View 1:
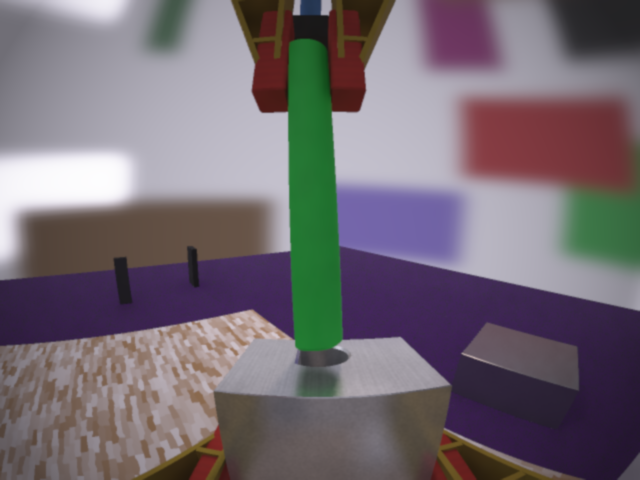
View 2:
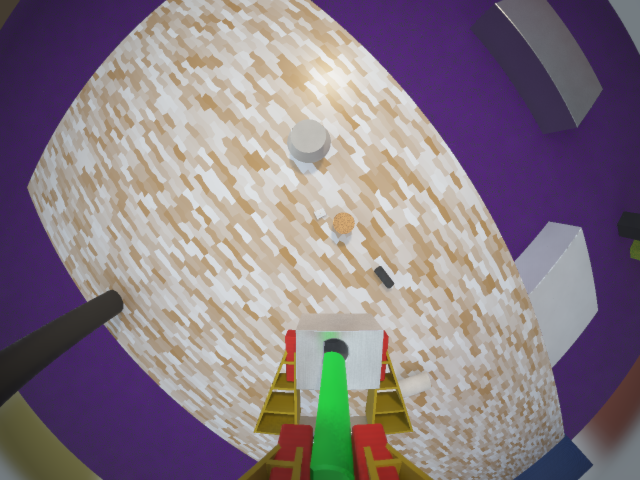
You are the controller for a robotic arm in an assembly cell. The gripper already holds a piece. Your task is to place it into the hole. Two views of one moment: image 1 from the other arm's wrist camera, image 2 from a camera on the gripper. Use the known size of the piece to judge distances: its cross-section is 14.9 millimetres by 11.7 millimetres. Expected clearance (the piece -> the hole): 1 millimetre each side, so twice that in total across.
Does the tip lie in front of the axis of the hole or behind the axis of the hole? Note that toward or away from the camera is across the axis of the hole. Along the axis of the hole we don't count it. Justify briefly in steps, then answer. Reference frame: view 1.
View 1: tip at (313, 342), hole at (318, 354)
View 2: tip at (331, 363), hole at (333, 353)
Let g be the gap along the axis, d the offset away from view 1's camera, and s the offset to the right in view 1
s ≈ -1.1 mm
In view 1 it looks 3.1 mm out along the axis: 0.93 g + 0.36 d = 3.1
In view 2 it looks 5.7 mm out along the axis: 0.37 g - 0.92 d + 0.09 s = 5.7
Solving: g = 5.0 mm, d = -4.3 mm
Answer: In front
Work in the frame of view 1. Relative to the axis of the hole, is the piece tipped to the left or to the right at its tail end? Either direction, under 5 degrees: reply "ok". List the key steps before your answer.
Tip at (313, 342)
50 mm back along its center line: (306, 153)
If it were straight, that would be at (314, 153)
The difference has a component of 7.6 px to the left
At about 3.73 px/mm, that's 7.6 / 3.73 = 2.0 mm
Its tail end leans asin(2.0 / 50) = 2° that way, so its tip points to the right
Answer: ok
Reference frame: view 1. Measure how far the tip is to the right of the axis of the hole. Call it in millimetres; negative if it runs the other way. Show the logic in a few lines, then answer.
Tip at (313, 342), hole at (318, 354)
Gap along the axis ≈ 4.9 mm
Pushed straight in, it lands at (313, 359)
Its miss has a component of 4.1 px to the left
Scale that way ≈ 3.69 px/mm
Offset = 4.1 / 3.69 = 1.1 mm
Answer: -1.1
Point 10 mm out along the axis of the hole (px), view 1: (318, 320)
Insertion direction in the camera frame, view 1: [0.00, 1.00, -0.06]
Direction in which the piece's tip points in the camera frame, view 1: [0.04, 1.00, -0.06]
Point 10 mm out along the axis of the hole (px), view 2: (334, 359)
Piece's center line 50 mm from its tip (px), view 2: (329, 413)
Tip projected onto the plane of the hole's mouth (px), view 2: (331, 359)
